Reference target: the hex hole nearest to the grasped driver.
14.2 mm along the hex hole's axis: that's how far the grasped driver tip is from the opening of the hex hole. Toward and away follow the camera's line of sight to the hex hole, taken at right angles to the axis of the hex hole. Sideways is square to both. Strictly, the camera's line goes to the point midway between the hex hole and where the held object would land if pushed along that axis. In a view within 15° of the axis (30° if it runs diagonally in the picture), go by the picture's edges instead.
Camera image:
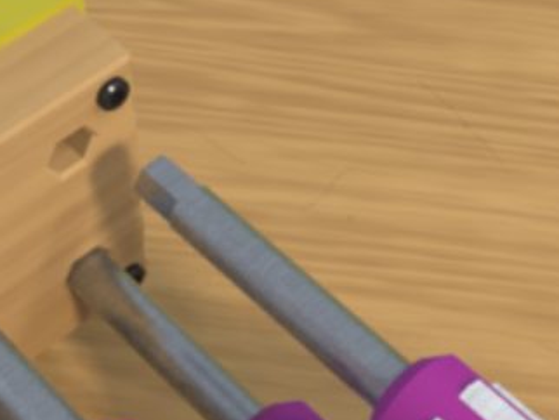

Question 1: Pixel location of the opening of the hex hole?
[72, 153]
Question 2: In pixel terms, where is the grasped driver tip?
[151, 174]
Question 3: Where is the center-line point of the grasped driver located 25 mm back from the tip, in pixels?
[249, 260]
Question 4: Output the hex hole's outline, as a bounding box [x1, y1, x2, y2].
[51, 131, 94, 175]
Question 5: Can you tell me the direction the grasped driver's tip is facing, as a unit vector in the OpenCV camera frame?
[-0.69, -0.54, 0.49]
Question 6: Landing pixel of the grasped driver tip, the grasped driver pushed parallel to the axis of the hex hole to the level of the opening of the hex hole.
[101, 129]
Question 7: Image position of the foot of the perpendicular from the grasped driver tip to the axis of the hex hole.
[123, 200]
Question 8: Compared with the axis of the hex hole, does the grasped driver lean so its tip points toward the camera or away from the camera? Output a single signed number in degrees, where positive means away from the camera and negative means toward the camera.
-1
